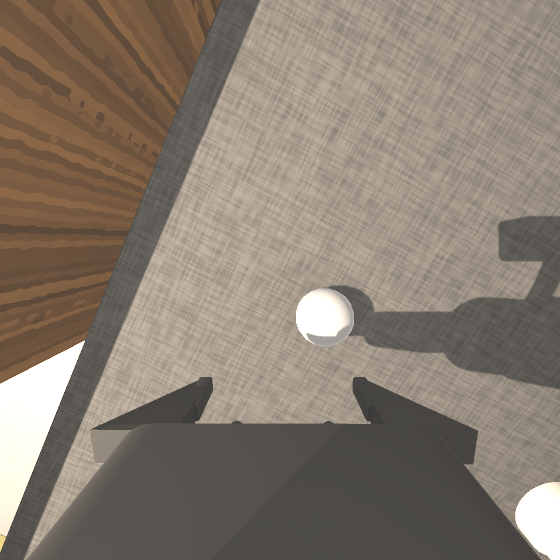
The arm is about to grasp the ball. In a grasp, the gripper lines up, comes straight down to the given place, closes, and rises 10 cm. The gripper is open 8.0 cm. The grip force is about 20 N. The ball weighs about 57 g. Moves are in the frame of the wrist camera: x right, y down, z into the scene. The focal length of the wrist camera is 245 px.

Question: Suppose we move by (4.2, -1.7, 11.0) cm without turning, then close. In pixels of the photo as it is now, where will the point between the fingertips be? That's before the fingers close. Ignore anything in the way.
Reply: (322, 321)

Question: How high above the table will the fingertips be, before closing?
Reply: 2.2 cm

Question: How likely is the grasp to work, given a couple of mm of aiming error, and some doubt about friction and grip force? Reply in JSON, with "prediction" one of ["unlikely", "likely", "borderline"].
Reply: {"prediction": "likely"}

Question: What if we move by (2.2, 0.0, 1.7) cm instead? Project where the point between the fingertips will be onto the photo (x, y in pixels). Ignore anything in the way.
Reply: (317, 373)

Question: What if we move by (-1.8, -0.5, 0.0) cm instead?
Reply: (251, 375)

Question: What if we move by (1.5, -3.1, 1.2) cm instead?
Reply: (306, 326)

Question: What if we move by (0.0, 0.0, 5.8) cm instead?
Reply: (281, 353)

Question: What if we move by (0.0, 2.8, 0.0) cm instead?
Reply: (282, 432)

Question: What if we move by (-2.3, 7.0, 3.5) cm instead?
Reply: (250, 461)

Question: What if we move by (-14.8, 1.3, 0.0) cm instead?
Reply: (25, 406)

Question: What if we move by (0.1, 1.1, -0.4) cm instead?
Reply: (284, 406)
